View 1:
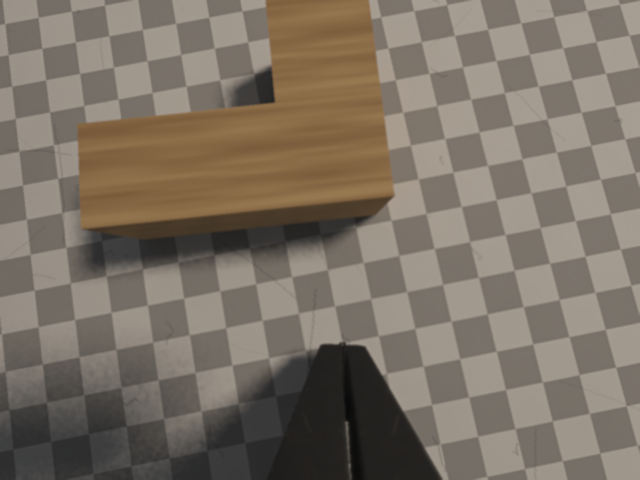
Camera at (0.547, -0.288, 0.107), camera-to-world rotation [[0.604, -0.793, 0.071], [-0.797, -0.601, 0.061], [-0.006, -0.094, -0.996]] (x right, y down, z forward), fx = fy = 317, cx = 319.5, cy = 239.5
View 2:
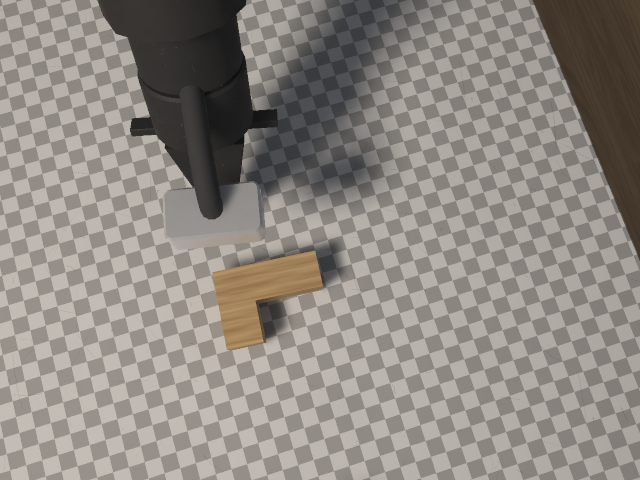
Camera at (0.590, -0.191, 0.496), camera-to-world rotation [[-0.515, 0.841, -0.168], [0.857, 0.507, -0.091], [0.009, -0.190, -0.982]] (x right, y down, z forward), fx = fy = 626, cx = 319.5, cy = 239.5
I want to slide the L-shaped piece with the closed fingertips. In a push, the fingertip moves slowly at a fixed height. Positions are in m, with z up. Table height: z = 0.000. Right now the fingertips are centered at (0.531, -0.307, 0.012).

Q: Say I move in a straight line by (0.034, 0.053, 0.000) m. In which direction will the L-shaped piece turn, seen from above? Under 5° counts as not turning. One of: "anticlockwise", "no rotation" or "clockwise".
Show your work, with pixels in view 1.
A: The push goes from (341, 353) to (269, 156).
In view 1, it goes mostly up.
The center of mass is at (268, 146).
The push's line passes through the center of mass.
Pushing up, through the center of mass, slides it with almost no turn.
Answer: no rotation
